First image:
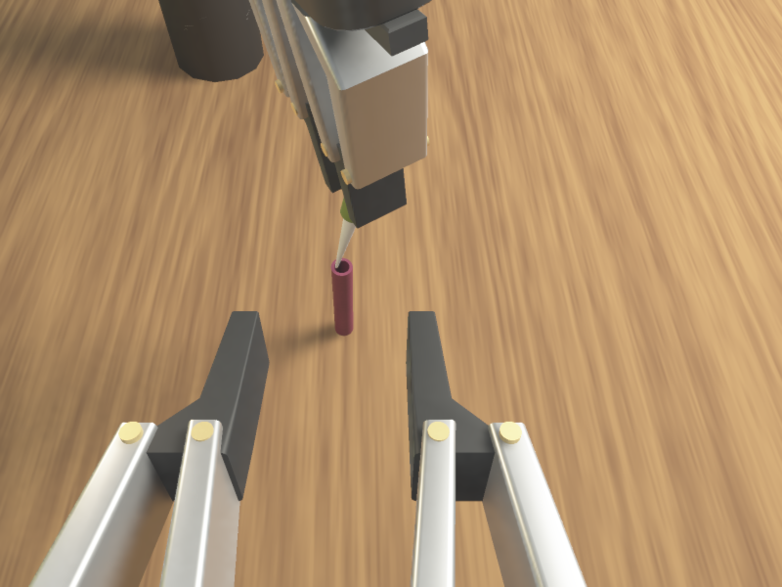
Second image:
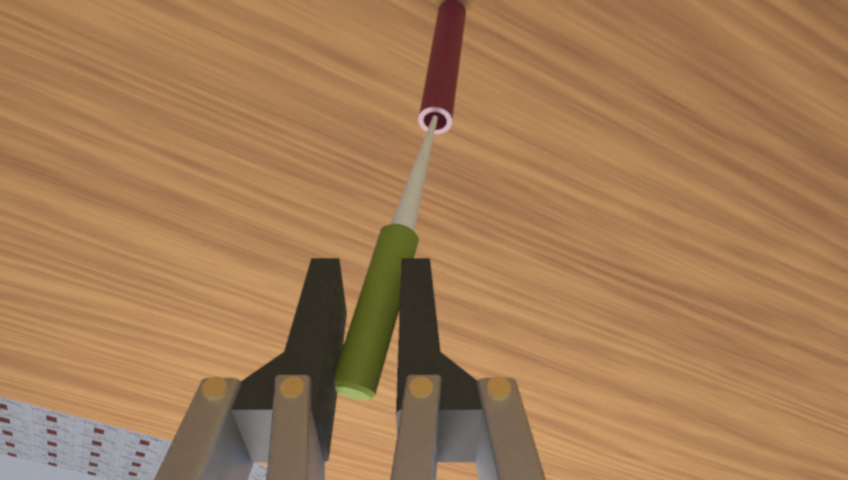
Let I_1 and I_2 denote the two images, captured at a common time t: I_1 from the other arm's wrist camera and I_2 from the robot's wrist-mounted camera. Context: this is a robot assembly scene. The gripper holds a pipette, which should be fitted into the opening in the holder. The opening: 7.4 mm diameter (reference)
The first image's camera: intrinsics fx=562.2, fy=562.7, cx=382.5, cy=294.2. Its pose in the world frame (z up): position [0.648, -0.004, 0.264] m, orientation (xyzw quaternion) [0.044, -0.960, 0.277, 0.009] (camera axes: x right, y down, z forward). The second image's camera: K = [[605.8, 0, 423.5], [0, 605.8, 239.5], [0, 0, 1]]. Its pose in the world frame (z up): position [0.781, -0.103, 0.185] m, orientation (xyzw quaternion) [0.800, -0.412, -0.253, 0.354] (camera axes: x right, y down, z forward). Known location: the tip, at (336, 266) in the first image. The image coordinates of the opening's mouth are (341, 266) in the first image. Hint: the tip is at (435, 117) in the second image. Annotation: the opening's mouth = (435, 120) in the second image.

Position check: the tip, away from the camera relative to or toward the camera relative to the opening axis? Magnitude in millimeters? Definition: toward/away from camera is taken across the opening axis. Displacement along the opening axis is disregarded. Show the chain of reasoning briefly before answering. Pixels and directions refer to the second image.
The second image: tip at (435, 117), opening at (435, 120)
The first image: tip at (336, 266), opening at (341, 266)
Let g be the gap along the axis, d the offset away from the second image's camera, and s the offset to the right in the second image
s ≈ -0.1 mm
In the second image it looks -1.1 mm out along the axis: 0.65 g + 0.76 d = -1.1
In the first image it looks -2.5 mm across the axis (right is positive): 0.95 d - 0.31 s = -2.5
Solving: g = 1.4 mm, d = -2.7 mm
Answer: 2.7 mm toward
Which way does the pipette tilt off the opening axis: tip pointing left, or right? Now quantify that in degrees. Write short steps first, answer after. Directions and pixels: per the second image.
Tip at (435, 117)
50 mm back along its center line: (392, 260)
If it were straight, that would be at (414, 248)
The difference has a component of 21.1 px left
At about 3.94 px/mm, that's 21.1 / 3.94 = 5.4 mm
Its tail end leans asin(5.4 / 50) = 6° that way, so its tip points right
Answer: 6° right
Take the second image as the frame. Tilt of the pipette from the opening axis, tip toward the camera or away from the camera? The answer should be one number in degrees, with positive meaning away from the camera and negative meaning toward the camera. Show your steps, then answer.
Tip at (435, 117)
50 mm back along its center line: (392, 260)
If it were straight, that would be at (414, 248)
The difference has a component of 19.1 px away from the camera
At about 2.35 px/mm, that's 19.1 / 2.35 = 8.1 mm
Its tail end leans asin(8.1 / 50) = 9° that way, so its tip points toward the camera
Answer: -9
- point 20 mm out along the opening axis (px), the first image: (340, 241)
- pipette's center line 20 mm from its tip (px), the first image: (343, 243)
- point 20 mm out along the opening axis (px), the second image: (428, 166)
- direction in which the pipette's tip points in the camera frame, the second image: [0.23, -0.84, 0.48]
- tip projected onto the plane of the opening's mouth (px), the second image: (435, 114)
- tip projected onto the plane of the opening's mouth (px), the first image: (336, 268)
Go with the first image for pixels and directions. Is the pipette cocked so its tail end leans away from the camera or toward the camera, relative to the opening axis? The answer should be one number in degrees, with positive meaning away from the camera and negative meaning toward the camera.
-3
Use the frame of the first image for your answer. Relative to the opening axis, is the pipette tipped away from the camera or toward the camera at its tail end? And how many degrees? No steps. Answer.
3° toward
